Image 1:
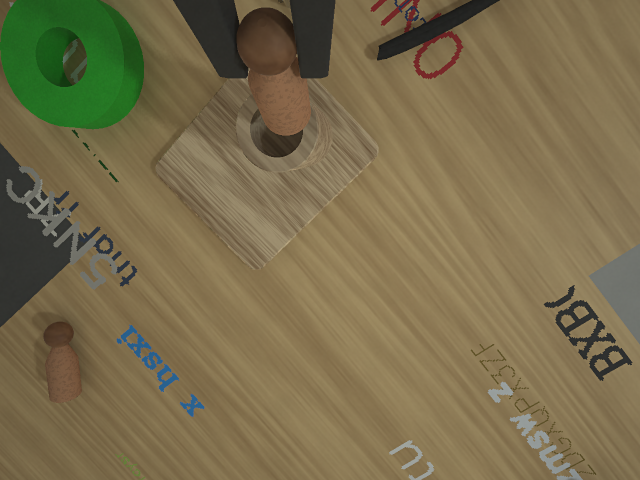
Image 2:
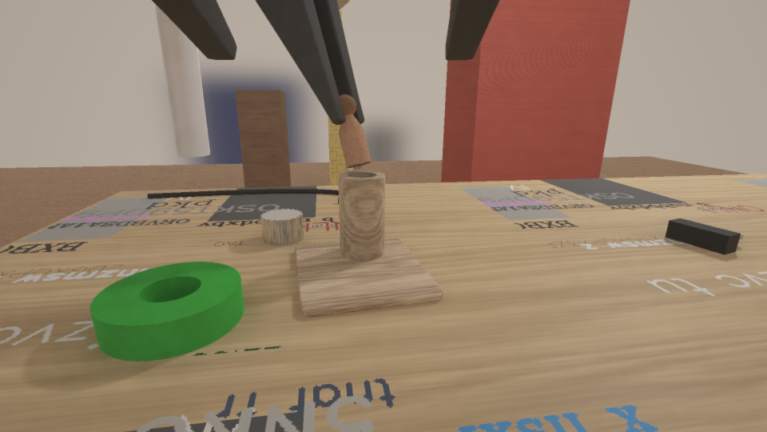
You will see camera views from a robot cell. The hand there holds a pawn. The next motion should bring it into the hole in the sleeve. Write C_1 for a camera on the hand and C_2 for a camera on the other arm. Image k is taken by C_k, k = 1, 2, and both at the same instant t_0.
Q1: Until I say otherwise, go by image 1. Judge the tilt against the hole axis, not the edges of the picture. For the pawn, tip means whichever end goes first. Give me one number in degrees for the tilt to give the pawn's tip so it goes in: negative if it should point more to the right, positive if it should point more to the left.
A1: -5°
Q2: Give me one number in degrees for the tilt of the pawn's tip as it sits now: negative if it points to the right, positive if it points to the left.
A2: +5°
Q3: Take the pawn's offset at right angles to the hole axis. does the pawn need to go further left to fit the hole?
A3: yes
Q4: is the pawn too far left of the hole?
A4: no
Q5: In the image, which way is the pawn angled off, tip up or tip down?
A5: Tip down
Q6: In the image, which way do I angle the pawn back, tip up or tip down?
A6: Tip up
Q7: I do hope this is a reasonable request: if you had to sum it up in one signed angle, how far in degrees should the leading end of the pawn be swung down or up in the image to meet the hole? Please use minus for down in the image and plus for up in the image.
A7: +19°
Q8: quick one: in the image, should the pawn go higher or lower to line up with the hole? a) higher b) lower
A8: b
